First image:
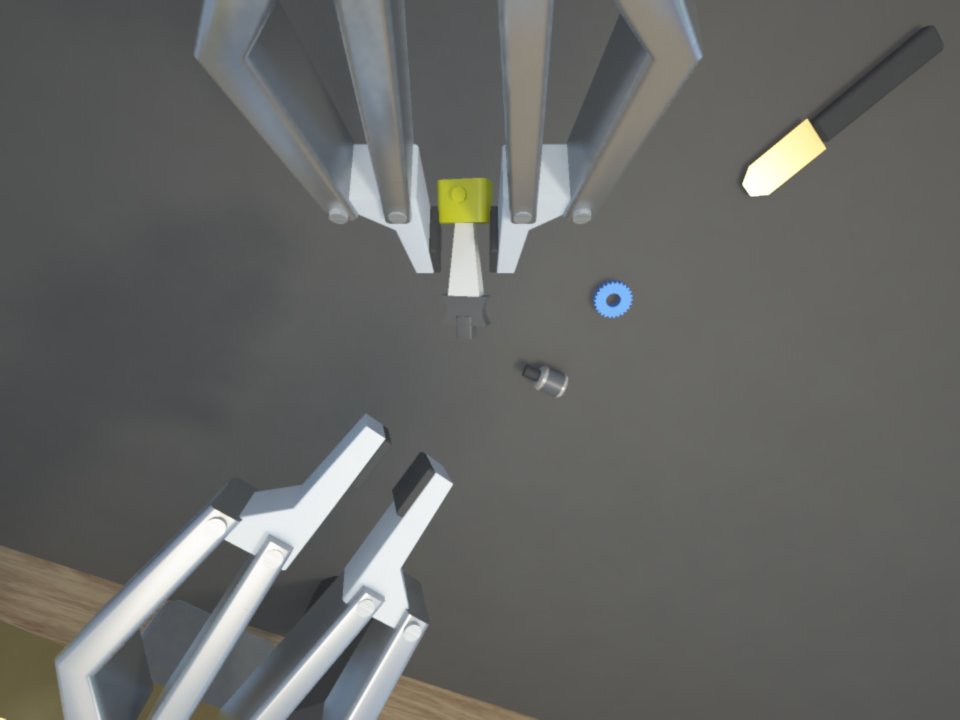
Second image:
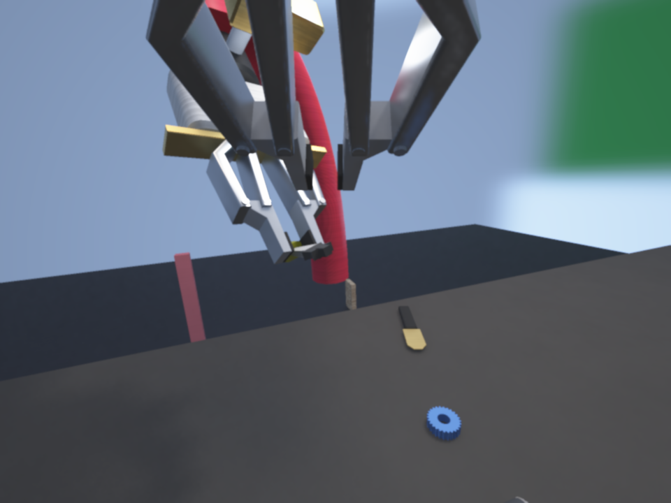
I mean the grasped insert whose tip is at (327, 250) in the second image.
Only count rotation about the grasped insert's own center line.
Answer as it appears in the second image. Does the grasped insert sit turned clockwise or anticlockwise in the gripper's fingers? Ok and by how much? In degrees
anticlockwise, 17°
